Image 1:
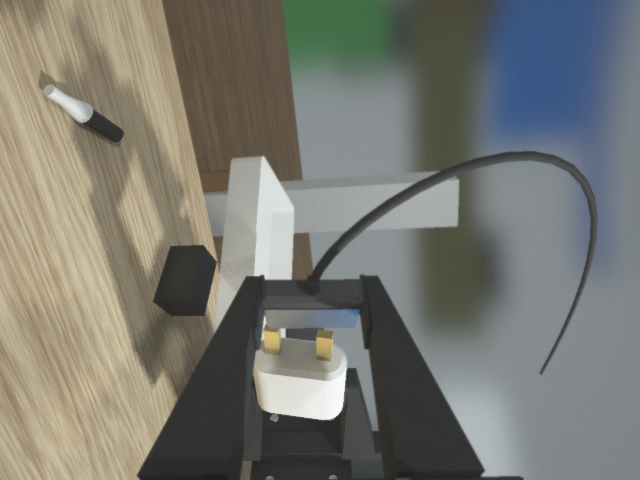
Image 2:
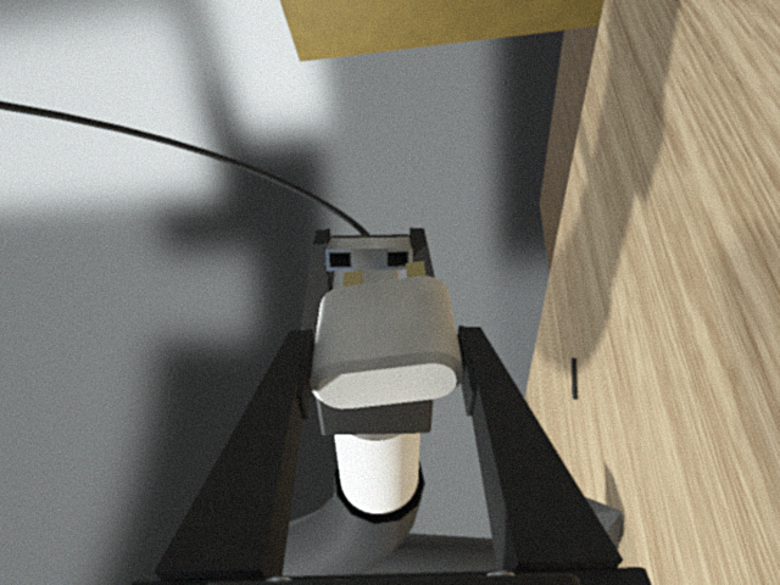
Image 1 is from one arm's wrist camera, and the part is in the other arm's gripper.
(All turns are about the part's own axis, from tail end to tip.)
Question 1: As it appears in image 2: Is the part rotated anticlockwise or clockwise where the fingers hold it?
Anticlockwise
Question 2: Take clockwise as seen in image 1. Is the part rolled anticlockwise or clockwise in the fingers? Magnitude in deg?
8.6° clockwise
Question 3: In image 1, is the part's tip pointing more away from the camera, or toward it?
Toward
